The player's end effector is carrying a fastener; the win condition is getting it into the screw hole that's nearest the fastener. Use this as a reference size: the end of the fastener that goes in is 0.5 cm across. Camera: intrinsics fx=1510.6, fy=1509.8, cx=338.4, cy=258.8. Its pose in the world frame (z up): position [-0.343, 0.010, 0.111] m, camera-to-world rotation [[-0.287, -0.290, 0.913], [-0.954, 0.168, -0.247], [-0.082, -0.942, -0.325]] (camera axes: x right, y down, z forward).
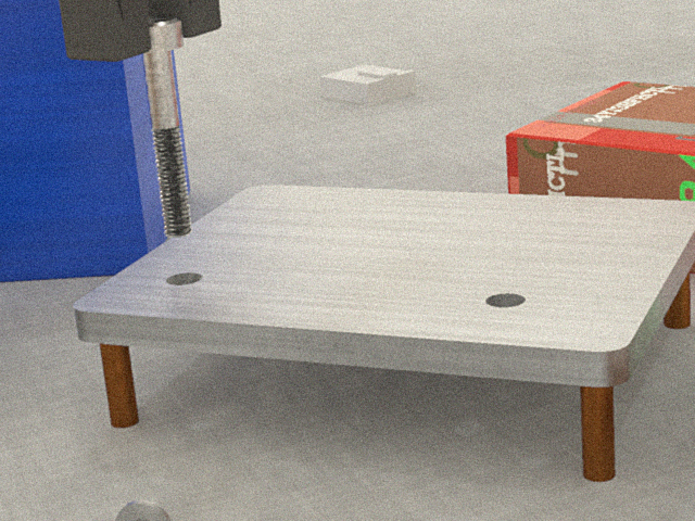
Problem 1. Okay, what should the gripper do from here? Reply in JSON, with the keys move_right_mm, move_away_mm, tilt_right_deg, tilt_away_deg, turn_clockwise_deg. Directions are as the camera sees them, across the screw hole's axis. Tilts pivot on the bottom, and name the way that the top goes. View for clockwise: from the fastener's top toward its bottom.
{"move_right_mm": 0.0, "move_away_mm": 0.0, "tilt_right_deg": 0, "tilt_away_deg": 0, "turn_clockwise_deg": 0}
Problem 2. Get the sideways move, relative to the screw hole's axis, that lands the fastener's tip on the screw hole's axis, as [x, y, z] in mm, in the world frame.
[0.0, 0.0, 0.0]
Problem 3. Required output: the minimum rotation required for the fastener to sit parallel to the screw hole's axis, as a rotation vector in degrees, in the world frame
[0, 0, 0]
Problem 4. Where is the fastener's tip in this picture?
(178, 233)
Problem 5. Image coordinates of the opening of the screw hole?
(184, 278)
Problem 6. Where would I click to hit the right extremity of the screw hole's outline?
(202, 276)
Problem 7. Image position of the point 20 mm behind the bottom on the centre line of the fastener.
(164, 122)
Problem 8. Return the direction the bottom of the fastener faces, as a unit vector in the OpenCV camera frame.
[0.08, 0.94, 0.32]
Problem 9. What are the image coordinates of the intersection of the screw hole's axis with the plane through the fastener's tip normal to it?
(178, 233)
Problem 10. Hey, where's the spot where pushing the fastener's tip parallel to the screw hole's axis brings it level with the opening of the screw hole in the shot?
(184, 278)
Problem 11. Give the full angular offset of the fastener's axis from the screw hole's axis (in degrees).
0
